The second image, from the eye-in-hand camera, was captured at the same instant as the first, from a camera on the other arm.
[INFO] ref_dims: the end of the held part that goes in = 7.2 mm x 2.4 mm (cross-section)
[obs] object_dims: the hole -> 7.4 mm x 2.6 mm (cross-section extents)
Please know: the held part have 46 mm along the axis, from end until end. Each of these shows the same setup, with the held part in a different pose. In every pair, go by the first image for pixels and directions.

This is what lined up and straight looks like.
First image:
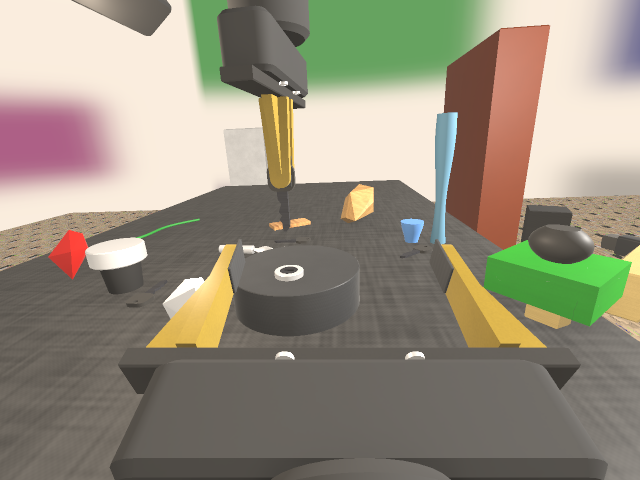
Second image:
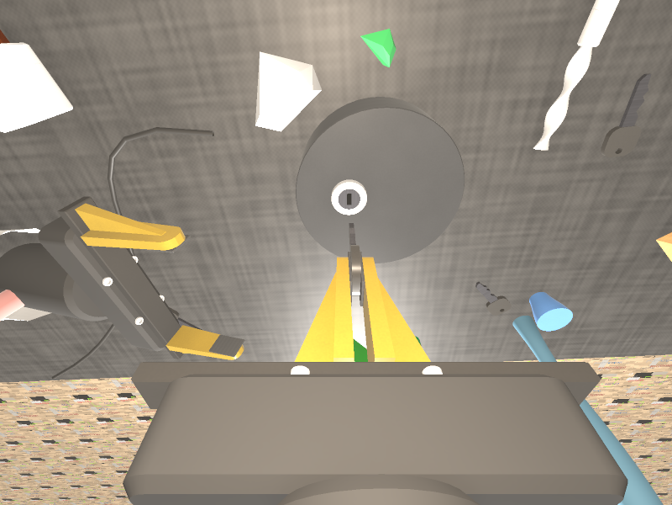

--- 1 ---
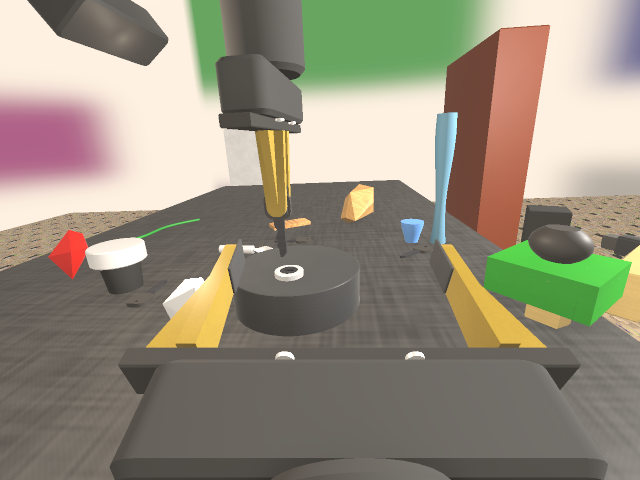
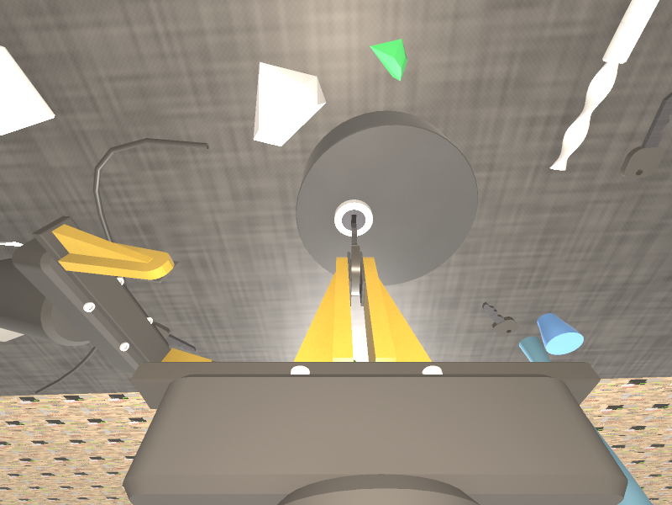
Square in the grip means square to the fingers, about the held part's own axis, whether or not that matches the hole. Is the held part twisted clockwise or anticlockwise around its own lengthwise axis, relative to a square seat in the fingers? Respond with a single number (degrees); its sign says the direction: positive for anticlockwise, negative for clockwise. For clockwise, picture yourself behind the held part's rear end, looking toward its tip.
0
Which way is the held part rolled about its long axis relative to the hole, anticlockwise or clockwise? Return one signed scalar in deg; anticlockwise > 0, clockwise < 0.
1
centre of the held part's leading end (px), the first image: (282, 256)
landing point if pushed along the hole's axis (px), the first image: (283, 270)

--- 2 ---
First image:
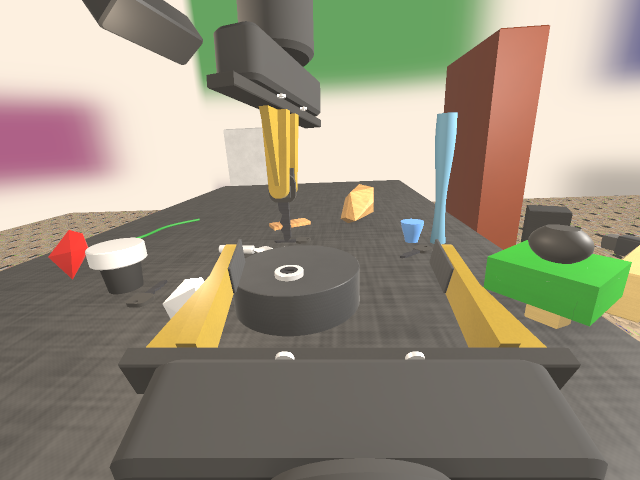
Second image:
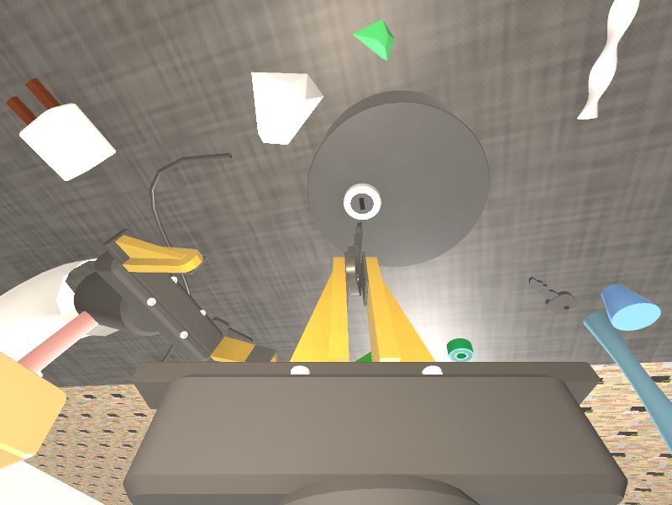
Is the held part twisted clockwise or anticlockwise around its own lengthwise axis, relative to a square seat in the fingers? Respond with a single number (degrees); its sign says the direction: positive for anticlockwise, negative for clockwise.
11
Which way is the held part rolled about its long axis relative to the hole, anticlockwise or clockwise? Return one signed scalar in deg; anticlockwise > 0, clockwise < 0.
0
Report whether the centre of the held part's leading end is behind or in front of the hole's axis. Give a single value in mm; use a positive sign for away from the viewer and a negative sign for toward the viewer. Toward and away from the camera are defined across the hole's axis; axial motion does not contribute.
0.0
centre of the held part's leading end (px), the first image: (286, 241)
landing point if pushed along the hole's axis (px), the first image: (288, 270)

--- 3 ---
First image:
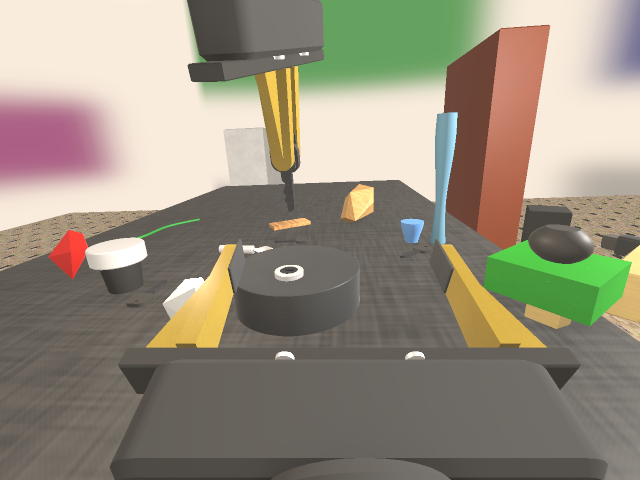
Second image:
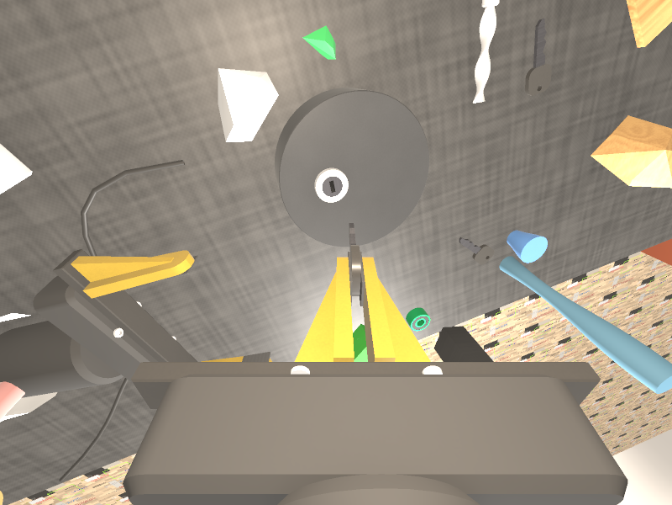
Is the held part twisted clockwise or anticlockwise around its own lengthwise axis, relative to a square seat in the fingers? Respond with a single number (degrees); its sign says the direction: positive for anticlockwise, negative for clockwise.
0
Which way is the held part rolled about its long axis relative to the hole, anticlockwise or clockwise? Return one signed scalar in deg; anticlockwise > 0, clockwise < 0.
-10
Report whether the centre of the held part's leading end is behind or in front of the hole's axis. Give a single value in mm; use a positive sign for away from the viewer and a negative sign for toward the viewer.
-3.4
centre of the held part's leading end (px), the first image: (290, 210)
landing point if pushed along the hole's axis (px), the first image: (295, 271)

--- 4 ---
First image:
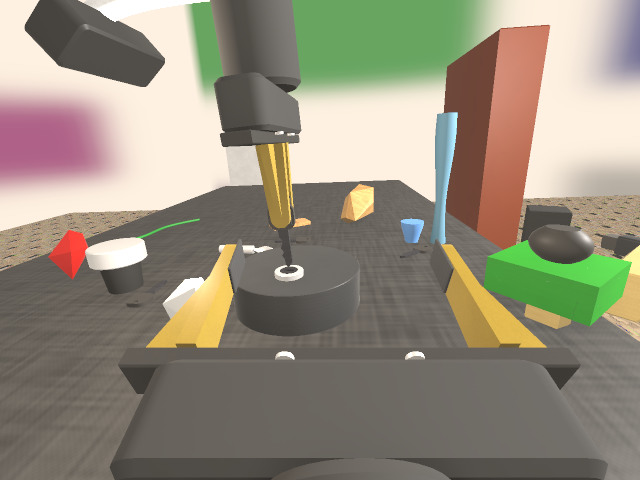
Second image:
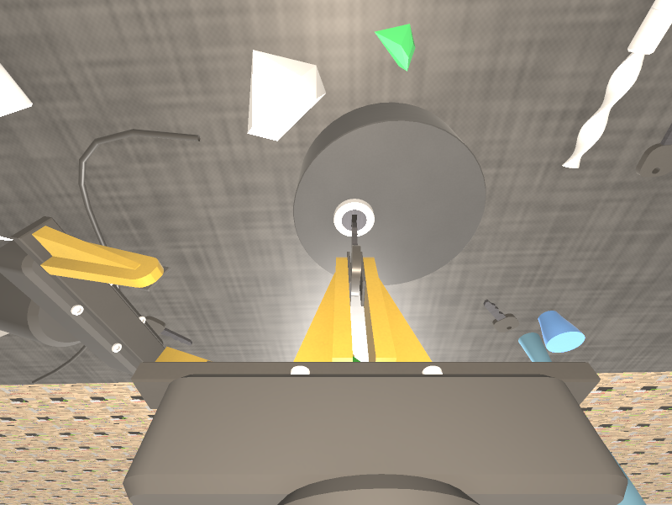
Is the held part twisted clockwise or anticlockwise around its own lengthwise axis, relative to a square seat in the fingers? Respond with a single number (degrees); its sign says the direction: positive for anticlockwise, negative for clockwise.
-2
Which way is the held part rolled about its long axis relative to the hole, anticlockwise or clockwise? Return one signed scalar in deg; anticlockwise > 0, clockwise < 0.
0
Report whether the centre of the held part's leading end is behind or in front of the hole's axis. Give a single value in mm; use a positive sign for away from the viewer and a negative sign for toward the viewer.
-0.1
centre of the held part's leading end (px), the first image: (288, 265)
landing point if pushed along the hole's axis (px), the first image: (288, 270)
